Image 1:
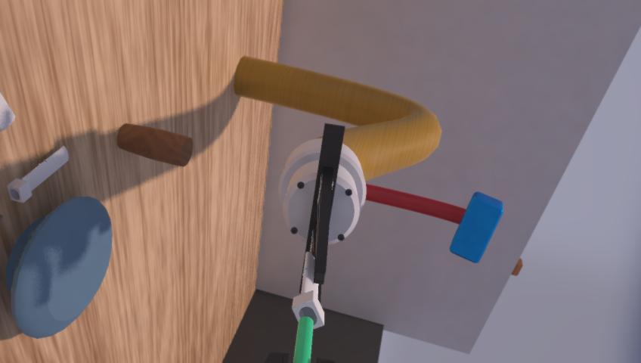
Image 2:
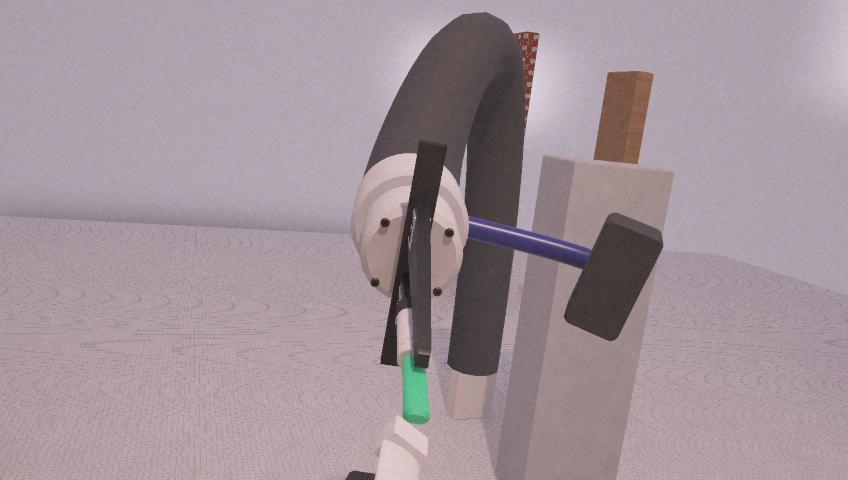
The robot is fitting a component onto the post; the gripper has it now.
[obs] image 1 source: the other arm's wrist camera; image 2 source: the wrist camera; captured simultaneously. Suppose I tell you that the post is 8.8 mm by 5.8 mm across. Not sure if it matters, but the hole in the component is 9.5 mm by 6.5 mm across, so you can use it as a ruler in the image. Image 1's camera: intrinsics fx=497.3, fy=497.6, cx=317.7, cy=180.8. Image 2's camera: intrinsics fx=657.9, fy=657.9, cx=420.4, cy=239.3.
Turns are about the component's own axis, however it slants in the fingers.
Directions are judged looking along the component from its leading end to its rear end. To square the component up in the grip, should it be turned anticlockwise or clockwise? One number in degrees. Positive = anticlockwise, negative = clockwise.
-31

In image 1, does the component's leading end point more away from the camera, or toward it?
Toward

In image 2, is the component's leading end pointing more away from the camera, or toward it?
Away
